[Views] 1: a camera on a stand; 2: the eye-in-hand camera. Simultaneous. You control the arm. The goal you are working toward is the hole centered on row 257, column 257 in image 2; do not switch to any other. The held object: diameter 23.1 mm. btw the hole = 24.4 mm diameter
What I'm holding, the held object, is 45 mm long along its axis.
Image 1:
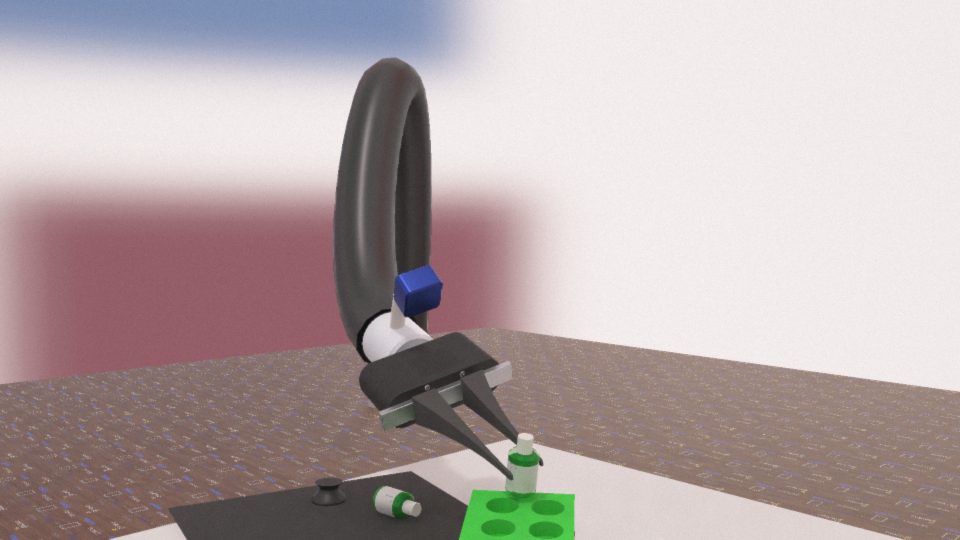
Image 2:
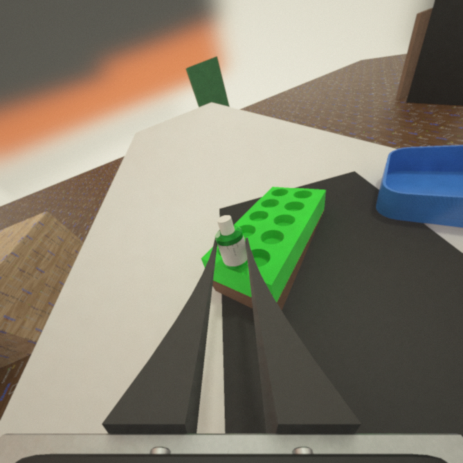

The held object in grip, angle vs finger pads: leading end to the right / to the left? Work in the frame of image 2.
Right
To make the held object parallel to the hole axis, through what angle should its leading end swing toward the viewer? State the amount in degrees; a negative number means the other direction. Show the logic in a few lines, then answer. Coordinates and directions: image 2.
If it were straight, the held object would be seen about 46° from end-on
It's seen about 51° from end-on
Its tail end leans 51 - 46 = 5° away from the viewer, so its leading end points toward the viewer
Final answer: -5
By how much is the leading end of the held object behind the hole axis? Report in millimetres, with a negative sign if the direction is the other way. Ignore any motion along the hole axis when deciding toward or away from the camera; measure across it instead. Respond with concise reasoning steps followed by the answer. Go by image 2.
Image 2: leading end at [237, 261], hole at [257, 257]
Image 1: leading end at [520, 491], hole at [502, 505]
Let g be the gap along the axis, d the offset away from image 2's camera, and s the offset to the right in image 2
s ≈ -18.9 mm
In image 2 it looks -1.0 mm out along the axis: 0.72 g + 0.69 d + 0.05 s = -1.0
In image 1 it looks 10.1 mm out along the axis: 0.89 g - 0.38 d - 0.25 s = 10.1
Solving: g = 4.2 mm, d = -4.4 mm
Final answer: -4.4
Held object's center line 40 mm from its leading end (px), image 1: [525, 442]
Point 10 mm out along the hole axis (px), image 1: [502, 492]
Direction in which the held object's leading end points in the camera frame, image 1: [-0.08, 0.97, 0.25]
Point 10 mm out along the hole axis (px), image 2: [255, 249]
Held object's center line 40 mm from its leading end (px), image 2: [225, 223]
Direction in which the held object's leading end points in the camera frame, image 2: [0.25, 0.83, 0.49]
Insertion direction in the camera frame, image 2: [0.20, 0.80, 0.57]
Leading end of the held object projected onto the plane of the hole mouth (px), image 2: [237, 264]
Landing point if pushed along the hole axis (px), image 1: [520, 496]
